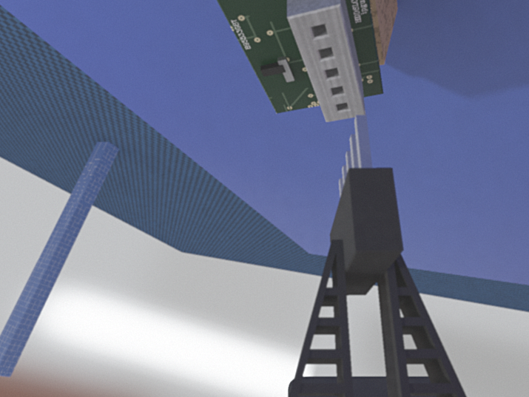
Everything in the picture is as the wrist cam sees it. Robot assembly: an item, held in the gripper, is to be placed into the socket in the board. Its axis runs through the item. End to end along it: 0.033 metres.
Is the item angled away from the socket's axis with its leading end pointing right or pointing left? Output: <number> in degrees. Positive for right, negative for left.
0

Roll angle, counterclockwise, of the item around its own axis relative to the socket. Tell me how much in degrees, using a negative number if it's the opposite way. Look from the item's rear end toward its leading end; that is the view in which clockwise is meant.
-17

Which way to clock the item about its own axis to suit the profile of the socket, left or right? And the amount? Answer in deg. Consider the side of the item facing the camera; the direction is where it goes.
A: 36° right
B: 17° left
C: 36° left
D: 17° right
B

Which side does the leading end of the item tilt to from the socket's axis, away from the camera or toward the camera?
Toward

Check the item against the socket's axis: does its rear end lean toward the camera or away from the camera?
Away

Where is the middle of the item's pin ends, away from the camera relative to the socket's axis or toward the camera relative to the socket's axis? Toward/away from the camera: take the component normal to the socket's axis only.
Away

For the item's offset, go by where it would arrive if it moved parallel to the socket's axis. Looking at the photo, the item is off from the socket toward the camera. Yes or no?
No
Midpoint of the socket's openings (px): (332, 74)
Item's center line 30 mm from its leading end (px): (361, 266)
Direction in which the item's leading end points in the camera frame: [-0.02, -0.90, 0.43]
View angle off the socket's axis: 49°
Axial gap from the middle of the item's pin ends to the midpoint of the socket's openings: 24.2 mm
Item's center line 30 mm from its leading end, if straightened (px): (360, 265)
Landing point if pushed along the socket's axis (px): (344, 80)
